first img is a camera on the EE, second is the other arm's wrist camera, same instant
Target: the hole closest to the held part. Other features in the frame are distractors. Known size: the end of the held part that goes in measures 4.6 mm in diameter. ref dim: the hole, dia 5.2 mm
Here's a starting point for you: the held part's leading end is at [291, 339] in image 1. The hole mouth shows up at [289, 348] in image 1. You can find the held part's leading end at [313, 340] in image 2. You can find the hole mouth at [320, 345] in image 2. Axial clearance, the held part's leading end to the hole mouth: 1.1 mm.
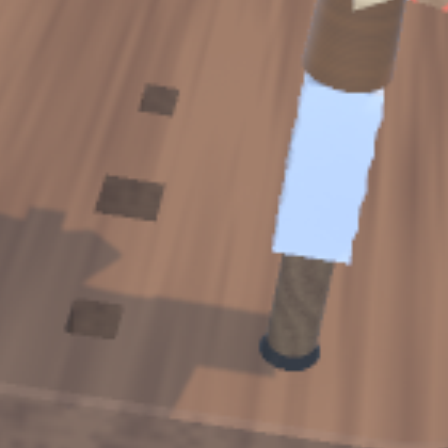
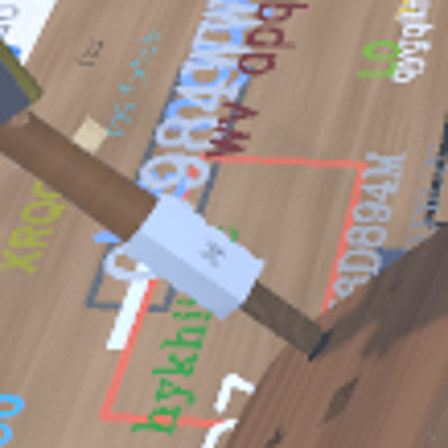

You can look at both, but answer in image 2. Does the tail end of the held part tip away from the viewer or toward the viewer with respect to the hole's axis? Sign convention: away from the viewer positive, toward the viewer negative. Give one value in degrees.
0.0
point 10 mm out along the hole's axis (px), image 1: [308, 260]
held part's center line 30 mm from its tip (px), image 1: [350, 55]
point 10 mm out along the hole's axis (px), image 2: [263, 305]
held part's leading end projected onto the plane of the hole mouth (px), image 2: [320, 345]
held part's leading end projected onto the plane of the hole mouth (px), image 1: [289, 348]
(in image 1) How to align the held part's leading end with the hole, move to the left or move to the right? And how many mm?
0.0 mm
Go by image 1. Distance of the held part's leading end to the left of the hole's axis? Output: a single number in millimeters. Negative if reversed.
0.0
